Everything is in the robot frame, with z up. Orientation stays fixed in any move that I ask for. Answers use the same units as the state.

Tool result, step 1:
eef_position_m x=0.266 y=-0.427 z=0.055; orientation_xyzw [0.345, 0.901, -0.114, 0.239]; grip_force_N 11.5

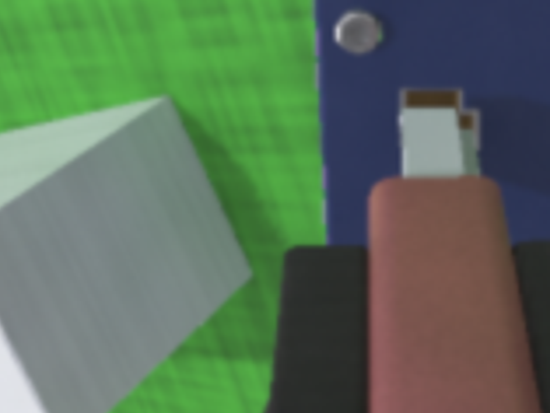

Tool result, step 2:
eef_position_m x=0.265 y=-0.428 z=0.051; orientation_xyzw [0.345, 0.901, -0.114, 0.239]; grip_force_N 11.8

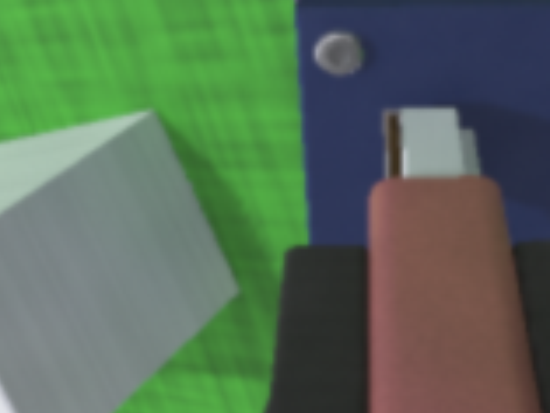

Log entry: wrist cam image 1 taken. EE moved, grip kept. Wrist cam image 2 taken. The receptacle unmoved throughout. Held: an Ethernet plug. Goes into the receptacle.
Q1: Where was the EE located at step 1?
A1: x=0.266 y=-0.427 z=0.055
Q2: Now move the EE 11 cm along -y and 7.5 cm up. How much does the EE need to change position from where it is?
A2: x=0.000 y=-0.110 z=0.075
